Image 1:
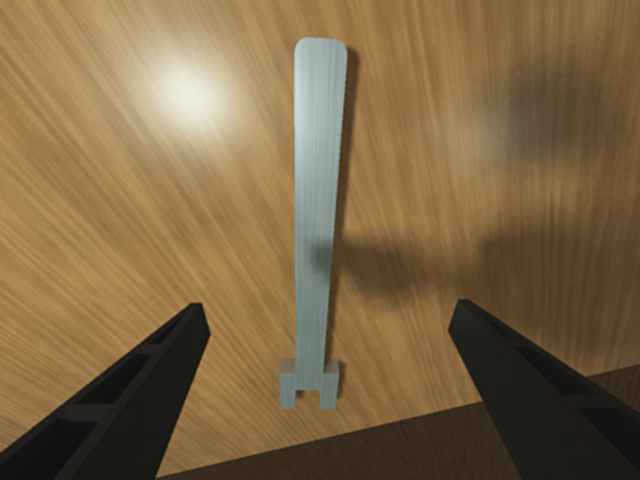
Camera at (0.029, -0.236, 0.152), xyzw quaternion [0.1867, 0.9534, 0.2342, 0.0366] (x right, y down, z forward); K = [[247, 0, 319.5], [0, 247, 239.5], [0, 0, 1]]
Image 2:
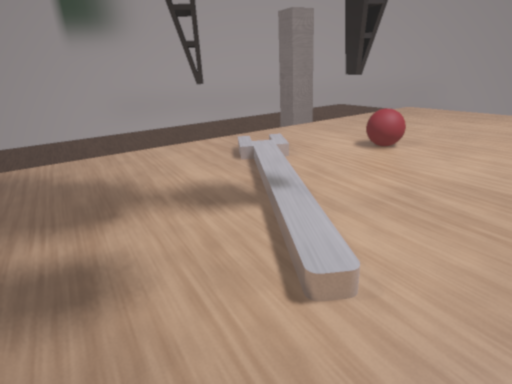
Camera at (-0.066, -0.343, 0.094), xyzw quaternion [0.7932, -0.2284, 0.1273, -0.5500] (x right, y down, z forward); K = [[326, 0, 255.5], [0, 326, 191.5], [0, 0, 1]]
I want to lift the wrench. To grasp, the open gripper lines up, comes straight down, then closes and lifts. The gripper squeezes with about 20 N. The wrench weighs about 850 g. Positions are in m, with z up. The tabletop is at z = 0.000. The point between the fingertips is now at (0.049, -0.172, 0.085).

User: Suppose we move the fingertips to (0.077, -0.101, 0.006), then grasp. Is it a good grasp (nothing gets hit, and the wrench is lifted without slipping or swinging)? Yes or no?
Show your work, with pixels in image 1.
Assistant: Open fingertips: (267, 316) and (379, 314)
Their height above the table: 0.006 m
Way in: clear.
The fingers overlap it by 0.008 m from their tips.
Width at the pads: 0.023 m
Once gripped, the pads press on it head-on.
Weight: about 850 g
Center of mass: (311, 301), 0.016 m horizontally from the middle of where it's gripped
The pads can hold that.
Answer: Yes

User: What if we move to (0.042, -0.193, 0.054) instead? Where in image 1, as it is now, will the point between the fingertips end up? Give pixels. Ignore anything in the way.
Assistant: (324, 226)

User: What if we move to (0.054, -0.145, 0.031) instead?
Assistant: (332, 285)

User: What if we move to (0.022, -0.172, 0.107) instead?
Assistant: (428, 348)
